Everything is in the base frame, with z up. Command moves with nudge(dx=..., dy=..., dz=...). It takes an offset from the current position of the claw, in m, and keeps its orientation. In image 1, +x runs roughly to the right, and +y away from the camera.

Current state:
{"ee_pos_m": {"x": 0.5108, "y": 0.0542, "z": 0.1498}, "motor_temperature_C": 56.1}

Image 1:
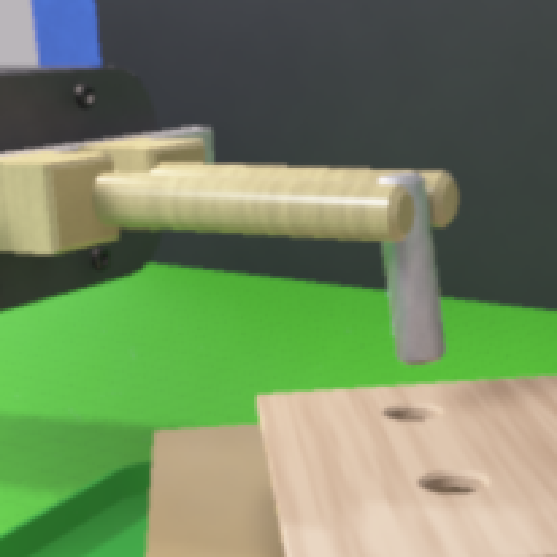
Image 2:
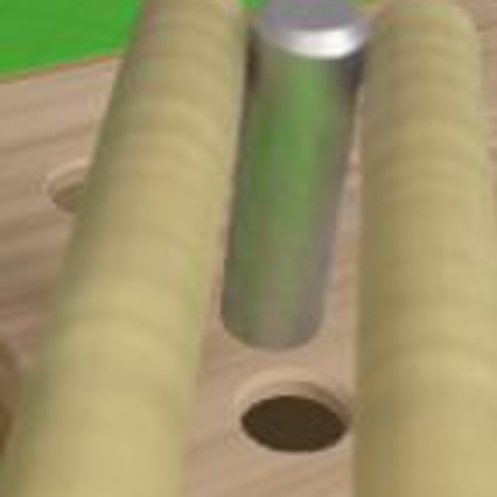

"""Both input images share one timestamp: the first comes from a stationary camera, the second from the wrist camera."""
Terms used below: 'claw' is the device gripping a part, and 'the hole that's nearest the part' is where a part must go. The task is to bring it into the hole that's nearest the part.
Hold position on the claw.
nudge(dx=0.0000, dy=0.0000, dz=0.0000)
